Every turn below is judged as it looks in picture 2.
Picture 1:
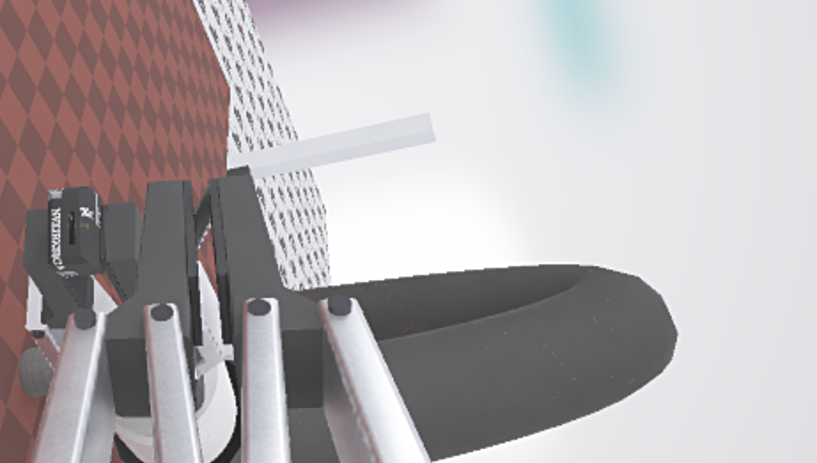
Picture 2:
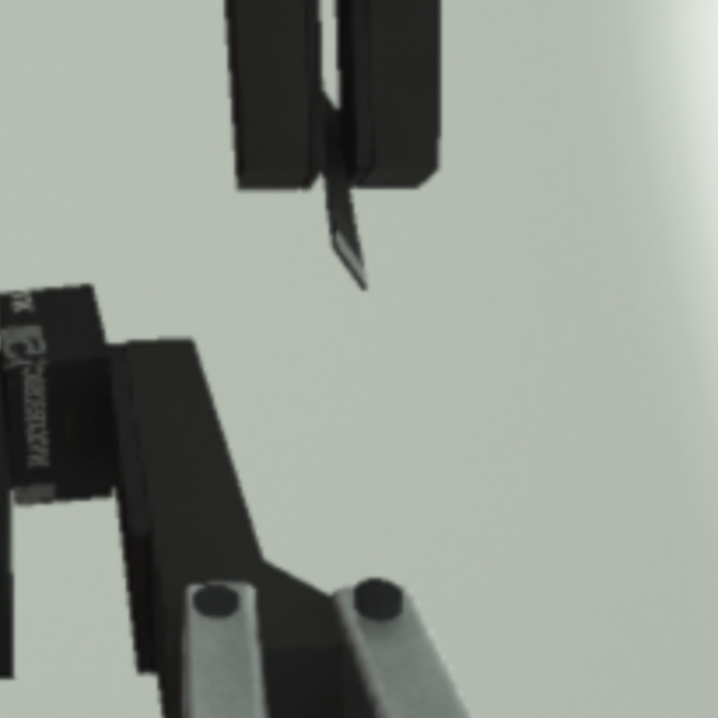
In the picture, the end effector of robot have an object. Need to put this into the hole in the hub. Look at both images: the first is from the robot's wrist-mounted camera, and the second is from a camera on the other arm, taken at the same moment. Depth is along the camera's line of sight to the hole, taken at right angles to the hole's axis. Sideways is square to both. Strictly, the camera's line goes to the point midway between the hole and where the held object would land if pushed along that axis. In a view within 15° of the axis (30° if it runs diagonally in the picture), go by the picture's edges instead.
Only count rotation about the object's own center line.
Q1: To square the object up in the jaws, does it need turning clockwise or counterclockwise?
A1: Clockwise
